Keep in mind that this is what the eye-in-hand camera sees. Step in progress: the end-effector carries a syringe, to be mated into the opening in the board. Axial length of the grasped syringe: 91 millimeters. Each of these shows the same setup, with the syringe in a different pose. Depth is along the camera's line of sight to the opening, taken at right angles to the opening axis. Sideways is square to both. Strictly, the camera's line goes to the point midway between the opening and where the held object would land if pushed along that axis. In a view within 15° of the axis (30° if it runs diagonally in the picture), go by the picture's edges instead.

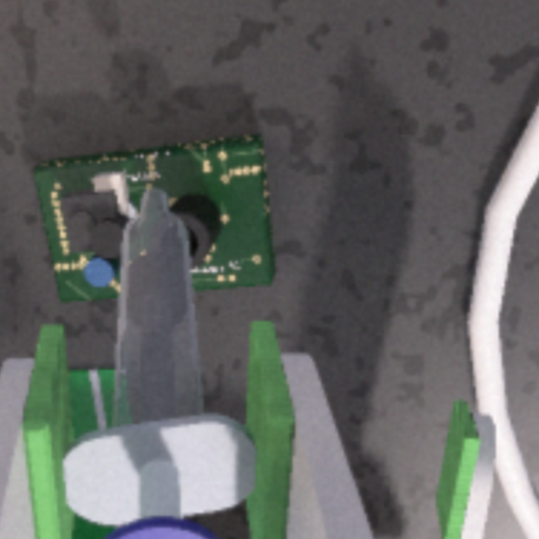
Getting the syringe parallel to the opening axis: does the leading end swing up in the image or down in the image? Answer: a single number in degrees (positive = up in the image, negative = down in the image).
-7.6

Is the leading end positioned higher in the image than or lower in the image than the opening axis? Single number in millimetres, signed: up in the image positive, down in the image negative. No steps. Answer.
7.4

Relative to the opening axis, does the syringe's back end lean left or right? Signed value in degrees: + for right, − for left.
12.1

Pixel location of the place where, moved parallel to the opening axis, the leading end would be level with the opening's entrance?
(156, 198)

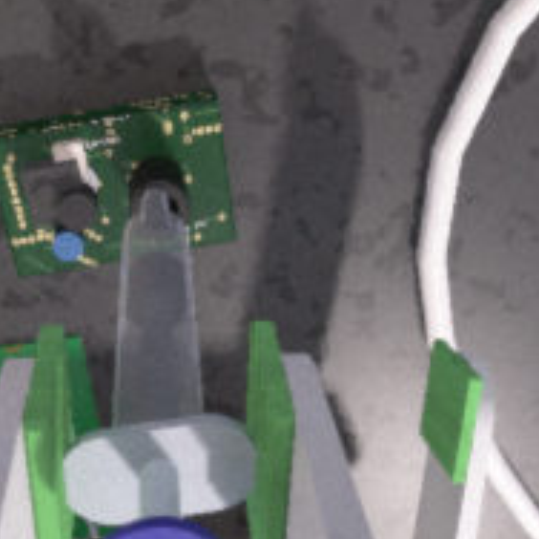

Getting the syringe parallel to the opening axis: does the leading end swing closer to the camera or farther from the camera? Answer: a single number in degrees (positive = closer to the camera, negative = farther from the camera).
-1.7

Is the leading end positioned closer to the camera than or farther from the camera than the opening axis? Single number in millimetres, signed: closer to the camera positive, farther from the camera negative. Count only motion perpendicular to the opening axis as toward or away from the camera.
2.2

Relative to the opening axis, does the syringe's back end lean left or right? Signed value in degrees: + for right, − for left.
-1.5

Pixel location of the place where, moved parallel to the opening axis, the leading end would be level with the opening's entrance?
(154, 199)

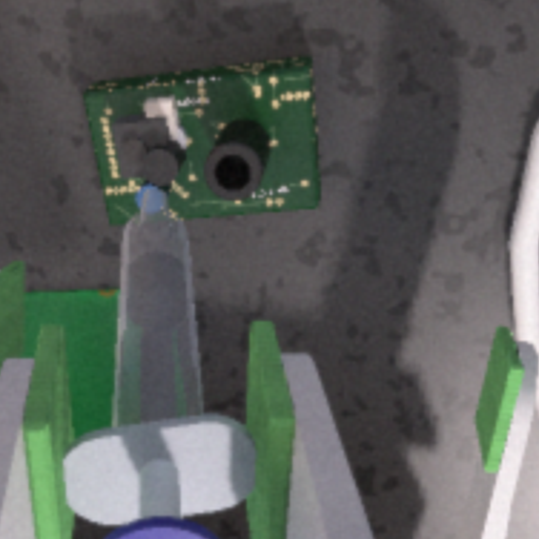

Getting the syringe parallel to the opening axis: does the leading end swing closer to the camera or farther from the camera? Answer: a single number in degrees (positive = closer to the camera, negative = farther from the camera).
5.4

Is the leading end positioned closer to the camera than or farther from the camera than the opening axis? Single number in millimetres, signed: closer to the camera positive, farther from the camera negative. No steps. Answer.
-5.9

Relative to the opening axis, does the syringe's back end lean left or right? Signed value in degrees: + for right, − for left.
11.1

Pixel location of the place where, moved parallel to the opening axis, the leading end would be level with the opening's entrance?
(169, 175)

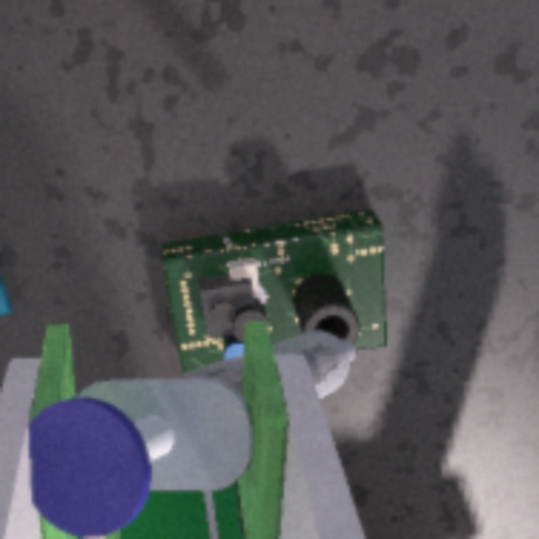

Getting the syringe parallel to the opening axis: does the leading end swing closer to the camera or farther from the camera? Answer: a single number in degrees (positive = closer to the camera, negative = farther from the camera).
28.9

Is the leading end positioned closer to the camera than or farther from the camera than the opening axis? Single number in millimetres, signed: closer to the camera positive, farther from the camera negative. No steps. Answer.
2.0

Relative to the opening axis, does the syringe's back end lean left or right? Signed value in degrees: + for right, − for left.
-15.3

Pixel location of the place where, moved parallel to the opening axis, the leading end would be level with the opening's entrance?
(332, 321)

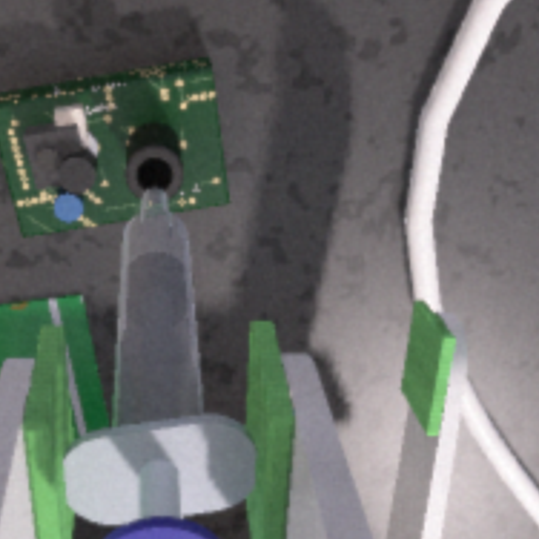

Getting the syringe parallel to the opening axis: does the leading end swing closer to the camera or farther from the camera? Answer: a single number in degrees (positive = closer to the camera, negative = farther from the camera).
0.0

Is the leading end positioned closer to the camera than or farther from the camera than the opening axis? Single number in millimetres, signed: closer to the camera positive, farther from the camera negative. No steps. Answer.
0.0

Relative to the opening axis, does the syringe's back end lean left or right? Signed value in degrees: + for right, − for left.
0.0

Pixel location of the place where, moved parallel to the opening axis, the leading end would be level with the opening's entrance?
(154, 175)

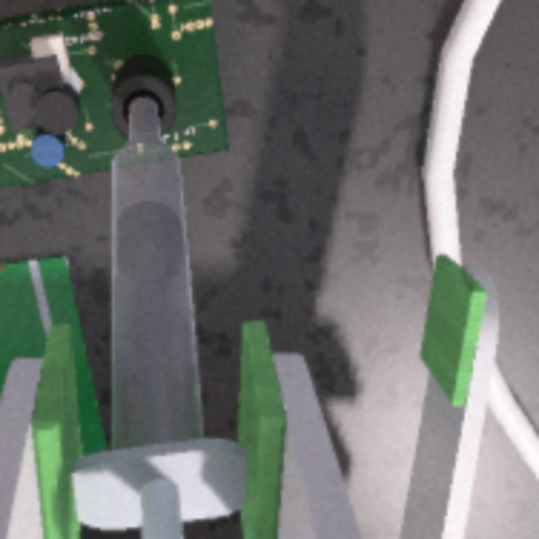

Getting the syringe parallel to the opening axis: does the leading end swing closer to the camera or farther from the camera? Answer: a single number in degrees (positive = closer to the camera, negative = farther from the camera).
-13.5

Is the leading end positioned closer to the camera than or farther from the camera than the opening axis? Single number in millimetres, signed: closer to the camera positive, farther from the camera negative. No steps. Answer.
0.4

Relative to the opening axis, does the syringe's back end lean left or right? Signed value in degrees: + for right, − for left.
1.7

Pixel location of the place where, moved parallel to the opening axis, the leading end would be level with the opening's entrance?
(143, 108)

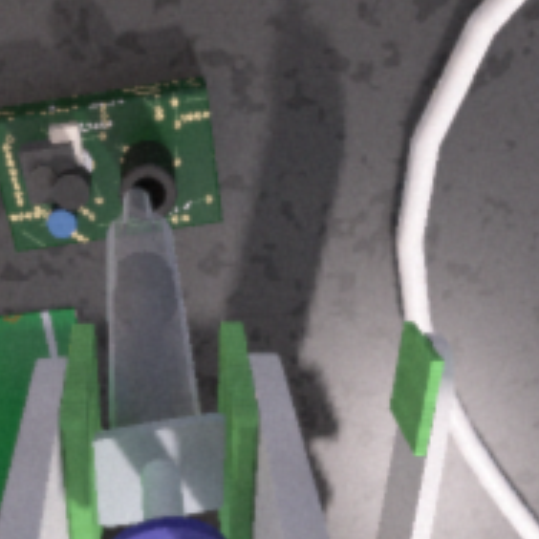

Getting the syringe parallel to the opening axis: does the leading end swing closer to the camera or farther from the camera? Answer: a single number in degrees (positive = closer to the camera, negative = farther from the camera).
0.0

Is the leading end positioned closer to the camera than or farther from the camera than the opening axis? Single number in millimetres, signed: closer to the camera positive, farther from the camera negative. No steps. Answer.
3.2

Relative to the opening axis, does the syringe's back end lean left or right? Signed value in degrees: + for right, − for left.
2.4

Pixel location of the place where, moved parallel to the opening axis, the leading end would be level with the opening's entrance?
(137, 176)

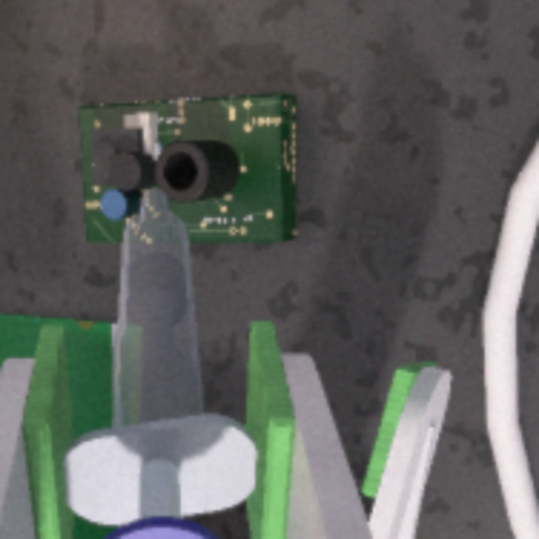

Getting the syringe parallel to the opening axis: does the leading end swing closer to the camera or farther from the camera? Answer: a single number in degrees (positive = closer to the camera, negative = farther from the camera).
25.8

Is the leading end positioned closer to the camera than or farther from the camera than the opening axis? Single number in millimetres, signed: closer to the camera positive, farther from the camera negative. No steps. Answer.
-0.9

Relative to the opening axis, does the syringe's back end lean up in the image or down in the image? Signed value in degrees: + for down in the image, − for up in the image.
19.7

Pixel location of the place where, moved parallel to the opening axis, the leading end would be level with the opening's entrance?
(177, 197)
